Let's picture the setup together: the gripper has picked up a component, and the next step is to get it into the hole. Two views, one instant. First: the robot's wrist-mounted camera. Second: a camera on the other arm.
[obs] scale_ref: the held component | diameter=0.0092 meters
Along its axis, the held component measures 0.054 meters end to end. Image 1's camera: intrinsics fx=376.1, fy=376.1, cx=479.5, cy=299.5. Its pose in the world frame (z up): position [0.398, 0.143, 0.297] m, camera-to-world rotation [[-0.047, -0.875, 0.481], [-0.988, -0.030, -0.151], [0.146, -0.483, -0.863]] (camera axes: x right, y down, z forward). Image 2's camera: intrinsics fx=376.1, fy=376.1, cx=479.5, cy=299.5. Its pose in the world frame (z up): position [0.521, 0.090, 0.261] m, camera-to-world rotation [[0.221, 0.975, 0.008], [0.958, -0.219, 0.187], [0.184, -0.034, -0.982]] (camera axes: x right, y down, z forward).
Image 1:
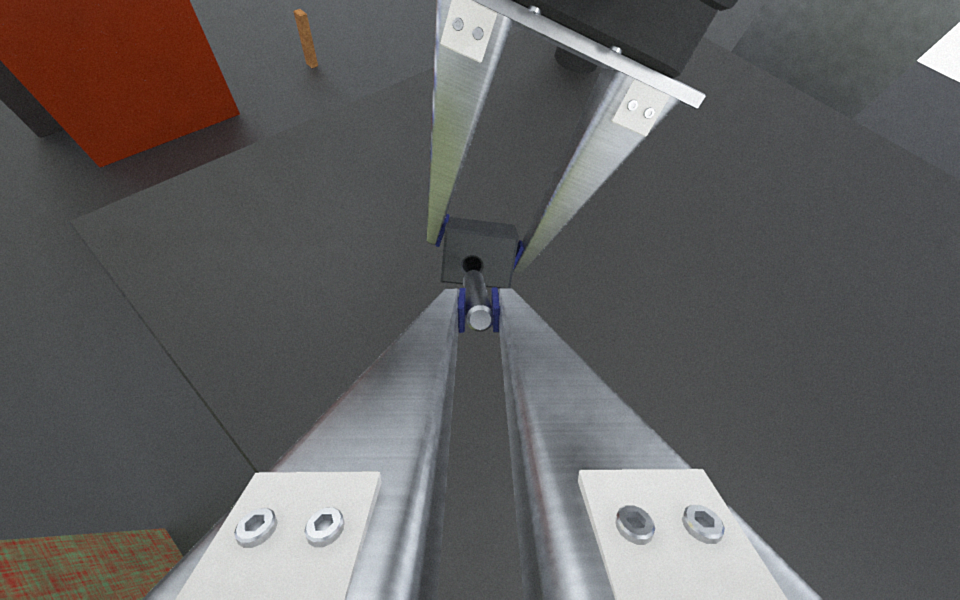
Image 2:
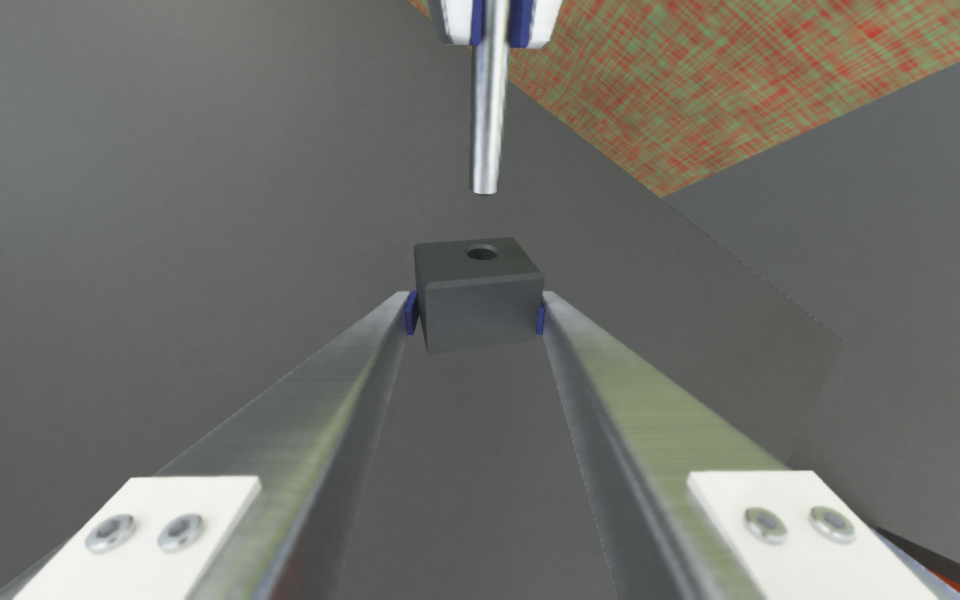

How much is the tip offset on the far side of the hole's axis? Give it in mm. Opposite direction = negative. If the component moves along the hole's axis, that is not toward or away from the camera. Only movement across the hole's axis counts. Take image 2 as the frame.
-1.4
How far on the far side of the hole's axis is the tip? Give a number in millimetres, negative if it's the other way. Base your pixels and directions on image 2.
-1.4
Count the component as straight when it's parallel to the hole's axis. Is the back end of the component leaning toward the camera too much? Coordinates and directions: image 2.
Yes
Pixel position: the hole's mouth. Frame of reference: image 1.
(472, 266)
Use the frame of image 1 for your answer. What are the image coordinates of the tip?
(473, 279)
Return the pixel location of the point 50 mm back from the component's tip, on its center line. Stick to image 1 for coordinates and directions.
(479, 316)
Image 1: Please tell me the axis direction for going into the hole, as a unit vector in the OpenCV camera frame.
[-0.01, -0.42, 0.91]
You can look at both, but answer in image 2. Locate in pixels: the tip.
(483, 190)
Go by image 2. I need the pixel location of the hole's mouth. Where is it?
(482, 251)
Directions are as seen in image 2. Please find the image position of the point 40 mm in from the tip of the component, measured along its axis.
(491, 27)
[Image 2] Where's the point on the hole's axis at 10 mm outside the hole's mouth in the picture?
(483, 223)
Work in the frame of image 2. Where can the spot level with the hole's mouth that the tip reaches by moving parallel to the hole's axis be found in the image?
(480, 253)
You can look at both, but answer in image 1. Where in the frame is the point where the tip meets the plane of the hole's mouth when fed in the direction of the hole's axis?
(473, 264)
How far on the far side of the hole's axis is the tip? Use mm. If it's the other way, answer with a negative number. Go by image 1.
-1.2
